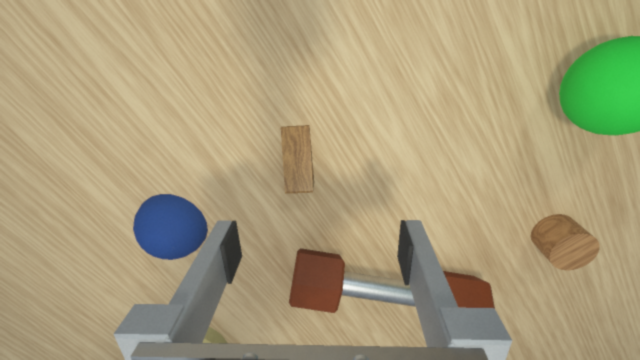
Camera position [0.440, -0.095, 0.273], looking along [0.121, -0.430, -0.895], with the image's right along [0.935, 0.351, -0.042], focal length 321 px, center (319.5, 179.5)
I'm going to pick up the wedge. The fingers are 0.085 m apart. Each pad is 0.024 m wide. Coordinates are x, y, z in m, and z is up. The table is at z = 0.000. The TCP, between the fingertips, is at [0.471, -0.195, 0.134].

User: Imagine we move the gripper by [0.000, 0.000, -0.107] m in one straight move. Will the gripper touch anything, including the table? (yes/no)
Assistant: no

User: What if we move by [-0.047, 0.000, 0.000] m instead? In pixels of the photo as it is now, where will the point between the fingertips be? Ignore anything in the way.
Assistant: [233, 210]

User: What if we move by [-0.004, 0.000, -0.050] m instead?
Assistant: [315, 191]

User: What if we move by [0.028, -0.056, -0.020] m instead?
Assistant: [328, 296]

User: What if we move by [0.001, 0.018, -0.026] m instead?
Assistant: [333, 189]

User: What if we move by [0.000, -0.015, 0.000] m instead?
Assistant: [308, 258]

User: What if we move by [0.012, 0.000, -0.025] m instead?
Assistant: [338, 219]

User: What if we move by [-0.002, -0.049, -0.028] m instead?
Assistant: [292, 267]

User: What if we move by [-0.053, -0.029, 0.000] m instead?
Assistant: [209, 248]
